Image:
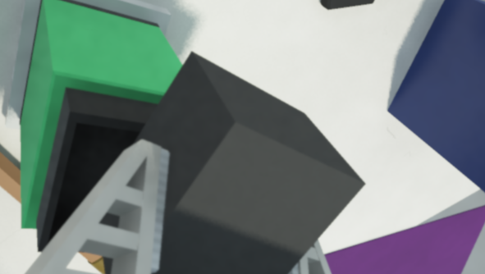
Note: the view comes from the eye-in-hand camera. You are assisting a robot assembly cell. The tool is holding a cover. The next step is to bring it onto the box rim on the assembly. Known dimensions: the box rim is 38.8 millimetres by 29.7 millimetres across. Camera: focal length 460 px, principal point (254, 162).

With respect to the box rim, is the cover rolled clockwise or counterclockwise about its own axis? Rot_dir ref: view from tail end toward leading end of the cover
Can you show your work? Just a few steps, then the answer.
Across its leading end, its midline runs from (158, 220) to (253, 84)
Matched to the box rim, that would run from (175, 223) to (234, 76)
So it's rolled about 13° clockwise
Answer: Clockwise
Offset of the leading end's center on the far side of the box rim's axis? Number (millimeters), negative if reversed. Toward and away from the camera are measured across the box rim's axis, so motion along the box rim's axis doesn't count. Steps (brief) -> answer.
Leading end at (202, 156), box rim at (119, 192)
Gap along the axis ≈ 1.0 mm
Pushed straight on, it lands at (201, 154)
Its miss has a component of 7.5 px towards the camera
Scale that way ≈ 3.26 px/mm
Offset = 7.5 / 3.26 = 2.3 mm
Answer: -2.3
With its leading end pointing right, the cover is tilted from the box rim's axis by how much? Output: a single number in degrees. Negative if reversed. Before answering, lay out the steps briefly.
Leading end at (202, 156)
20 mm back along its center line: (227, 210)
If it were straight, that would be at (230, 210)
The difference has a component of 3.3 px left
At about 4.8 px/mm, that's 3.3 / 4.8 = 0.7 mm
Its tail end leans asin(0.7 / 20) = 2° that way, so its leading end points right
Answer: 2
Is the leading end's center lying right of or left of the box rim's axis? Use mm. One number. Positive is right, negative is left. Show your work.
Leading end at (202, 156), box rim at (119, 192)
Gap along the axis ≈ 1.0 mm
Pushed straight on, it lands at (201, 154)
Its miss has a component of 90.2 px right
Scale that way ≈ 4.26 px/mm
Offset = 90.2 / 4.26 = 21.2 mm
Answer: 21.2
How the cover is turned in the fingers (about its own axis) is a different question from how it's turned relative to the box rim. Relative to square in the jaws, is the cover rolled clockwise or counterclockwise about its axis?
Counterclockwise
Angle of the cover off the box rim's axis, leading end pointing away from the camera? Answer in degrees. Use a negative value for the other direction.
1
